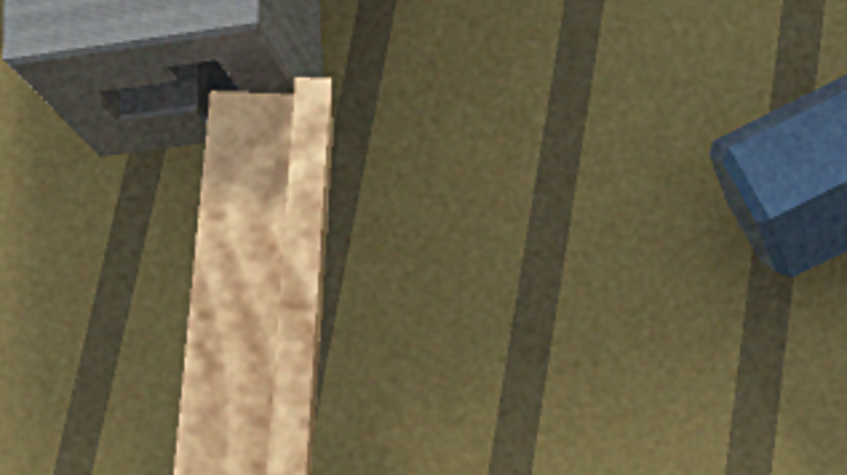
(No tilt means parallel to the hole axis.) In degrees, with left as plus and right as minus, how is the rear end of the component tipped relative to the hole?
+6°
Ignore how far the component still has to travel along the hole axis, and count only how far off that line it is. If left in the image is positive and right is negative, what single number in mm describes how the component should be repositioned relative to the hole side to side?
+7.9 mm
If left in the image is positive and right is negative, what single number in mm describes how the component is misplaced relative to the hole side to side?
-7.9 mm
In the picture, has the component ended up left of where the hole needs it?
No
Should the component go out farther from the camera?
Yes
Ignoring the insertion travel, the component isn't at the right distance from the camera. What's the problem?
It's too close to the camera.
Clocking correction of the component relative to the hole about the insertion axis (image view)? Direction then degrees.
CCW 13 deg
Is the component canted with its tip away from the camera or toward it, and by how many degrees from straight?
Tip away from the camera, 5°
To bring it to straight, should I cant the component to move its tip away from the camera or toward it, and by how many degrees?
Tip toward the camera, 5°
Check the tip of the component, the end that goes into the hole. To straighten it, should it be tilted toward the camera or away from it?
Toward the camera
